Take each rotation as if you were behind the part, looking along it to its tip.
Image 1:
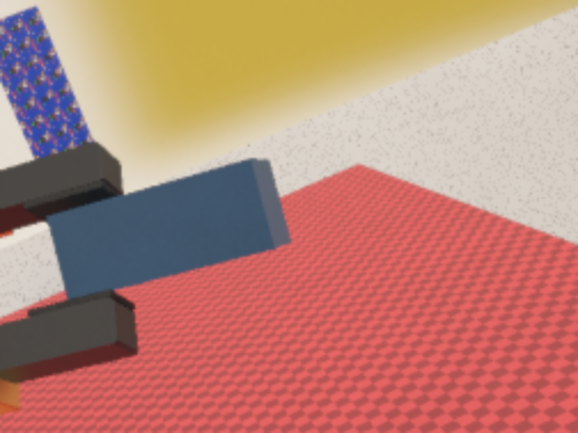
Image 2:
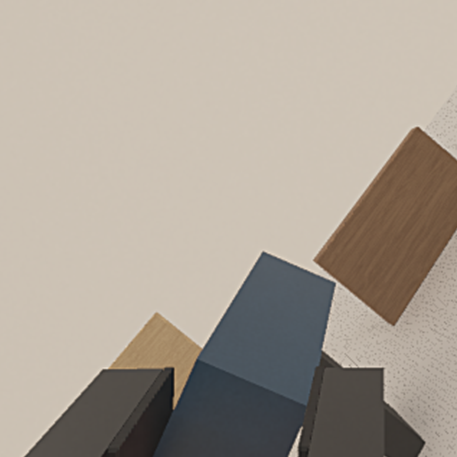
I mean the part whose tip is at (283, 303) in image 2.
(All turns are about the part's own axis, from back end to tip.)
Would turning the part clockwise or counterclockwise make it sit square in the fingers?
Counterclockwise
